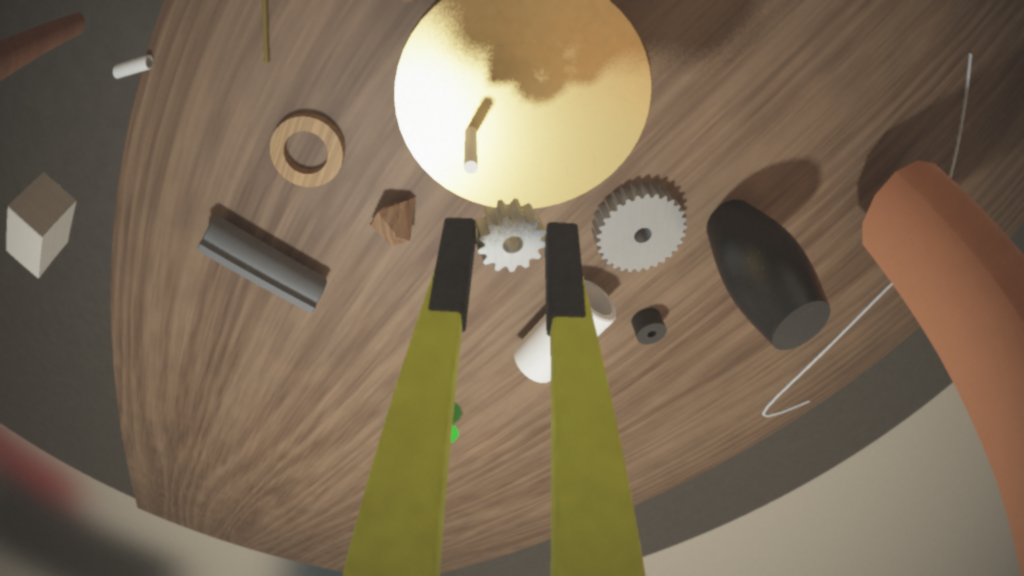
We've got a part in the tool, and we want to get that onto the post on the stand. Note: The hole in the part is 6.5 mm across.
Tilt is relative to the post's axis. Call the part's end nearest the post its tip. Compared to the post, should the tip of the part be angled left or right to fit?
Right.
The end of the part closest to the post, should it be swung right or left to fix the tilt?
It should be swung right.
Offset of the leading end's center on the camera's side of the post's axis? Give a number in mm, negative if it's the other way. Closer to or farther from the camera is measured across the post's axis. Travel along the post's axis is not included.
-4.8
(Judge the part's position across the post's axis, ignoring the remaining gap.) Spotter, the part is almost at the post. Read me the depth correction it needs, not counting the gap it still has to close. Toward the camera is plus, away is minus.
+4.8 mm
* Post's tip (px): (470, 167)
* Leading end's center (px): (506, 226)
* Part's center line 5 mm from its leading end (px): (510, 235)
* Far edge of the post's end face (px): (471, 174)
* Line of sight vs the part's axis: 37°
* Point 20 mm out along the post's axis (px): (471, 194)
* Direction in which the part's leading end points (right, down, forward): [-0.20, -0.67, 0.71]
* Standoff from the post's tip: 33.9 mm
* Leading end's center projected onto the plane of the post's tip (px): (500, 176)
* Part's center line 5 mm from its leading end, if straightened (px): (508, 235)
